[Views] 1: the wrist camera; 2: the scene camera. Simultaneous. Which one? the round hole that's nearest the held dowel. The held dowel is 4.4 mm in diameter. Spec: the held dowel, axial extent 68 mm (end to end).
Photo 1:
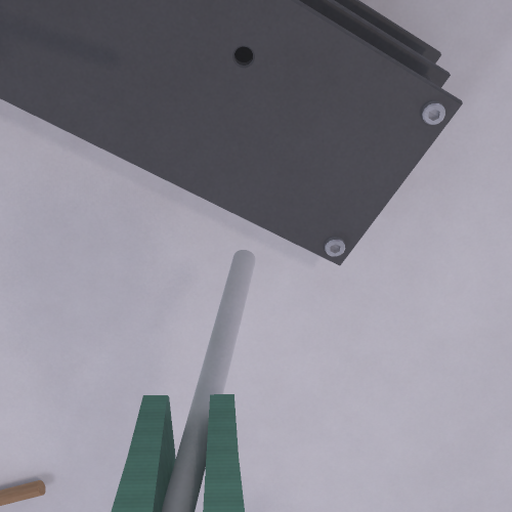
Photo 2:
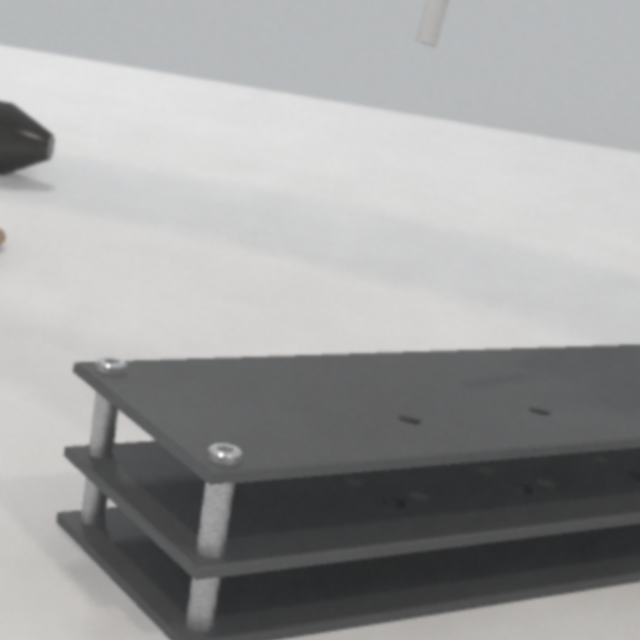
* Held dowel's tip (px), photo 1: (244, 258)
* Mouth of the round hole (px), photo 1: (243, 56)
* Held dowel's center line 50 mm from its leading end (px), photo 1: (197, 437)
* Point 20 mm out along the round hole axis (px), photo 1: (243, 90)
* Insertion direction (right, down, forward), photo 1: [-0.03, -0.68, 0.73]
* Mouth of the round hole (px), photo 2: (410, 419)
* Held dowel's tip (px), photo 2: (425, 44)
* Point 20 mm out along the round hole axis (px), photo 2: (428, 323)
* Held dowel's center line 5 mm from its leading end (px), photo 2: (432, 17)
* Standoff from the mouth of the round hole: 71.7 mm
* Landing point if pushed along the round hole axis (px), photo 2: (361, 404)
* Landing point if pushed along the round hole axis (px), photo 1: (245, 99)
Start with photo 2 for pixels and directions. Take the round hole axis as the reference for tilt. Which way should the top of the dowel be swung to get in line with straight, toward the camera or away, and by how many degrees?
Toward the camera, 6°
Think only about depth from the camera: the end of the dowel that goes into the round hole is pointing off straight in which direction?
Toward the camera
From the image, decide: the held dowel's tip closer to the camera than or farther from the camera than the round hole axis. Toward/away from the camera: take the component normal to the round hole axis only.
Farther
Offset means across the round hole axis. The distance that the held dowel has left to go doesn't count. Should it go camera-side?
Yes.
